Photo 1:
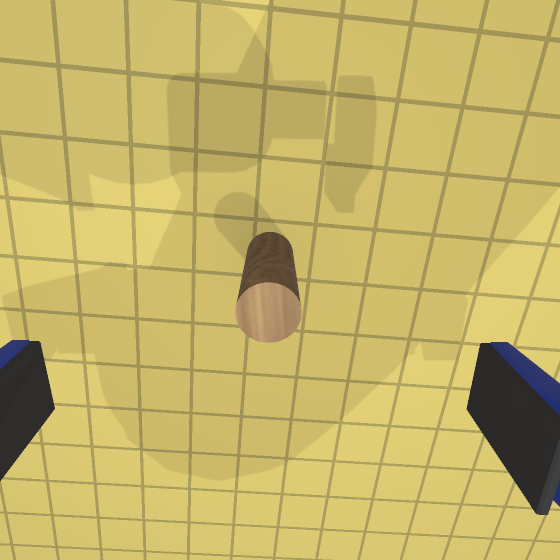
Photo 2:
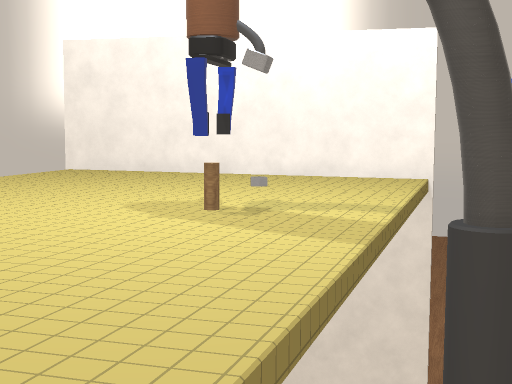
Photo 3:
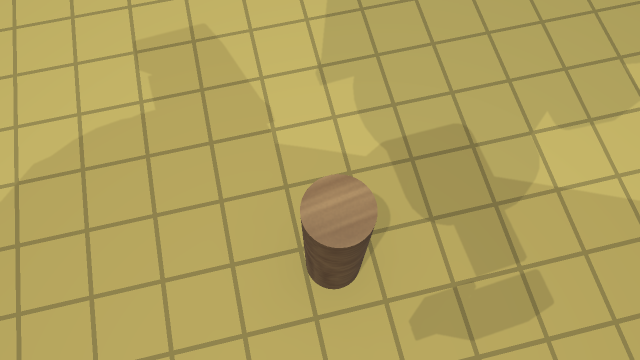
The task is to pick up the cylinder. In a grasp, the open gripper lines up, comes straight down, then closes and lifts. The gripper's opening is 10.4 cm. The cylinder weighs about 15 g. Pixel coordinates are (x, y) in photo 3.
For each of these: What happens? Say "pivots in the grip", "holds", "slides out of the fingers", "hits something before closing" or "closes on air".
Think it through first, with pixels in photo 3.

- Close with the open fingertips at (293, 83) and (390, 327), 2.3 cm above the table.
Way in: clear.
The fingers overlap it by 4.3 cm from their tips.
Width at the pads: 2.1 cm
Once gripped, the pads press on it head-on.
Weight: about 15 g
Center of mass: (335, 240), 0.6 cm horizontally from the middle of where it's gripped
The pads can hold that.
Answer: holds
